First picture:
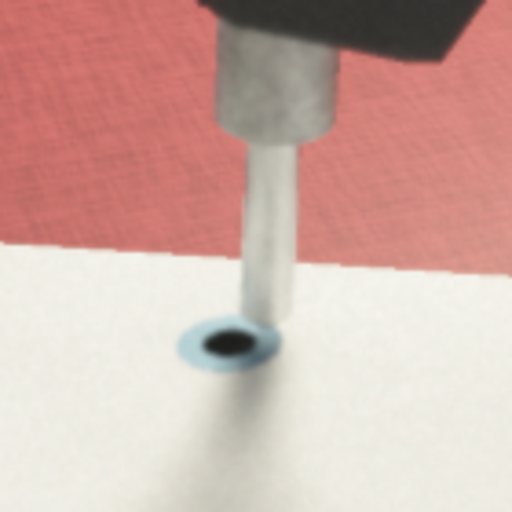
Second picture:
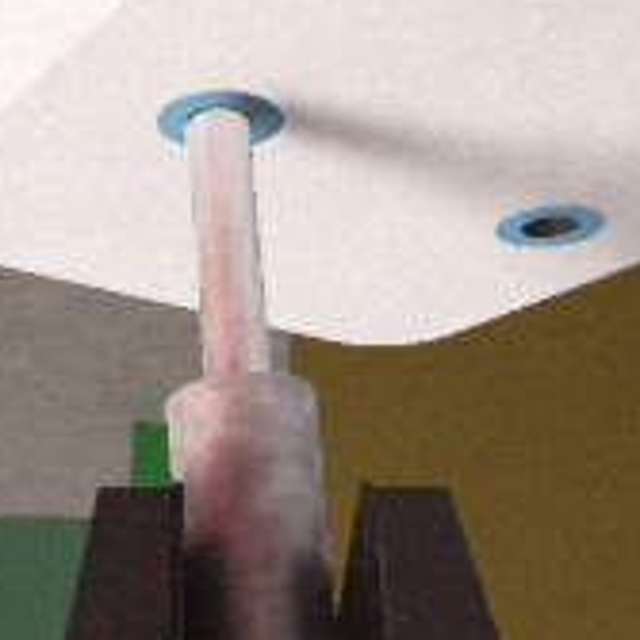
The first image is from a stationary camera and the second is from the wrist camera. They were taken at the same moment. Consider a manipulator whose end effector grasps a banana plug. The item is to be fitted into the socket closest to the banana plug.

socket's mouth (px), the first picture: [229, 343]
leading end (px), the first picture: [265, 316]
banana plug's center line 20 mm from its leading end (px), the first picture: [276, 92]
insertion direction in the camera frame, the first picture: [-0.05, 0.87, 0.49]
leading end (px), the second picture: [216, 119]
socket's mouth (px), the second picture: [219, 121]
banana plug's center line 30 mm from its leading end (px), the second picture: [257, 597]
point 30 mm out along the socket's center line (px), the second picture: [220, 590]
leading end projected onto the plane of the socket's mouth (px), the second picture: [216, 97]
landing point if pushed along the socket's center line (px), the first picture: [266, 331]

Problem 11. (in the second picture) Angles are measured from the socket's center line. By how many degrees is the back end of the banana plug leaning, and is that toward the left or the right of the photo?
4°, toward the right.

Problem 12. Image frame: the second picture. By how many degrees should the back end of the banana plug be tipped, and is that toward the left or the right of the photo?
4°, toward the left.

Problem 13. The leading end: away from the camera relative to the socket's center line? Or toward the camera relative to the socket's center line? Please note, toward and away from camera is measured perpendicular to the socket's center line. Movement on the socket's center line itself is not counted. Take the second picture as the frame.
toward

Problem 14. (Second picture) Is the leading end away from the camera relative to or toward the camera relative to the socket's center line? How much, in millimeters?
toward, 3.1 mm

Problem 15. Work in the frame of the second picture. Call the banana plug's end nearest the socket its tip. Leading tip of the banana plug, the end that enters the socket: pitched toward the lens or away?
Away

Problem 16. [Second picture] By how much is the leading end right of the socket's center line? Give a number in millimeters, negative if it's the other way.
-0.2

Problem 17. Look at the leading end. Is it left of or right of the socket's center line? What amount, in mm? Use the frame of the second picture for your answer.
left, 0.2 mm

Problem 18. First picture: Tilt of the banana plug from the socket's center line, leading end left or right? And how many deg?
left, 6°

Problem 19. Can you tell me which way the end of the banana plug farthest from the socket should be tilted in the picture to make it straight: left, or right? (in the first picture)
Left
